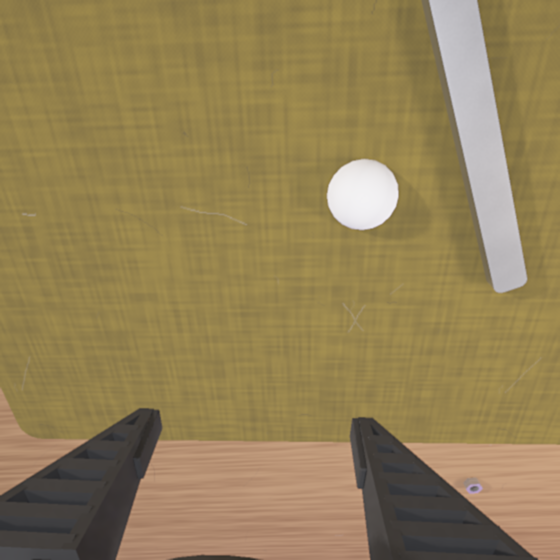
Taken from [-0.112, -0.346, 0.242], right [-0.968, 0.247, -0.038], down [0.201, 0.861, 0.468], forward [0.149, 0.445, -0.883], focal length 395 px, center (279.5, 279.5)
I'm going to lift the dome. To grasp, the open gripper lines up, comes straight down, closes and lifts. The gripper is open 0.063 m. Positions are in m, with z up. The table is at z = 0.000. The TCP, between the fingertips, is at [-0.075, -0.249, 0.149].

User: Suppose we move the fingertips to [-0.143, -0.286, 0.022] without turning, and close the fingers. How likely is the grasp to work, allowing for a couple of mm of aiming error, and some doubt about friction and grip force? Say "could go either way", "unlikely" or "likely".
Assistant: unlikely
